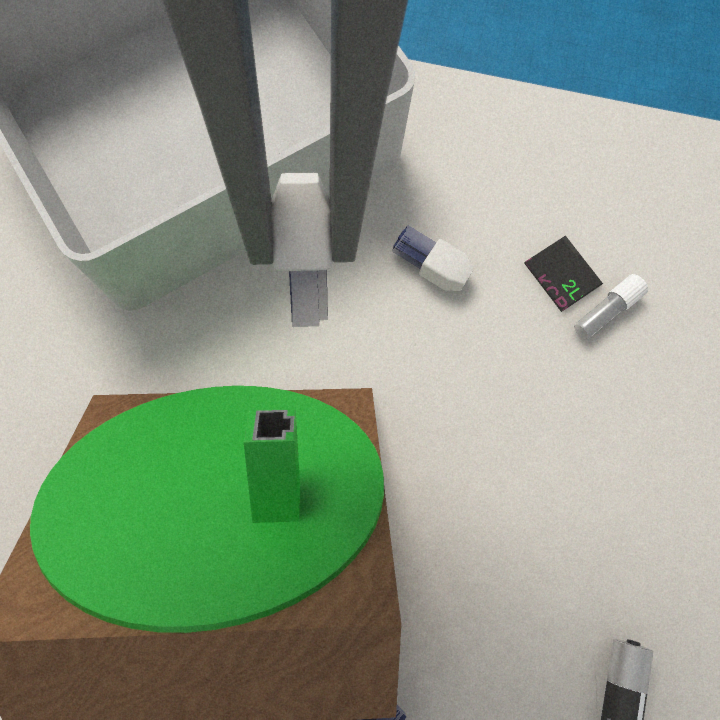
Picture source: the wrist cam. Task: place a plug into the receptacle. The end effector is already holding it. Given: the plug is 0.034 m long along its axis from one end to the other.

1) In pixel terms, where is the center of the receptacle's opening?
(270, 424)
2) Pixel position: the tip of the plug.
(305, 316)
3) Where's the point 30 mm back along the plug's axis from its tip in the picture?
(300, 197)
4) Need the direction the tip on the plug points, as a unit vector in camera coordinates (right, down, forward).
[0.00, 0.87, 0.49]
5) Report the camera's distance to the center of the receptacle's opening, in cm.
19.7 cm
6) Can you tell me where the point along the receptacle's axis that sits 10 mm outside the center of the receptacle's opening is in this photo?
(268, 396)
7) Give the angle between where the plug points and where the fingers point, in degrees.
37.9°
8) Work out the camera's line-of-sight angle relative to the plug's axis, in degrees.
64.5°
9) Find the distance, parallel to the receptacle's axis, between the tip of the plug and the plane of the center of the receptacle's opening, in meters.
0.0420 m
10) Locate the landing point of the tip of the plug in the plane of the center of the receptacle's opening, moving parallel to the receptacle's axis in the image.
(311, 448)
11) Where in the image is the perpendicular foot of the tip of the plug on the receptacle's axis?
(259, 296)
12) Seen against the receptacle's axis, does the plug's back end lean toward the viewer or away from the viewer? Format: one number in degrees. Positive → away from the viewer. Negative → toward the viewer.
2.0
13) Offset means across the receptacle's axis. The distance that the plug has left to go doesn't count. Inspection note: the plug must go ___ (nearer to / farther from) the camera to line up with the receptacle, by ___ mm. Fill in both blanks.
Farther from, 12.8 mm
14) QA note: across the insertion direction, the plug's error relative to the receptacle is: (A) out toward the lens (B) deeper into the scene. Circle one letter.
A
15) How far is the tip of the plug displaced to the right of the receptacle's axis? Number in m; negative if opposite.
0.0113
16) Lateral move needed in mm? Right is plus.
-11.3 mm
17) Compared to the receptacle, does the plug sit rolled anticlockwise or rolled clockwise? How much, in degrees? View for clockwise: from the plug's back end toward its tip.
Anticlockwise, 1.4°
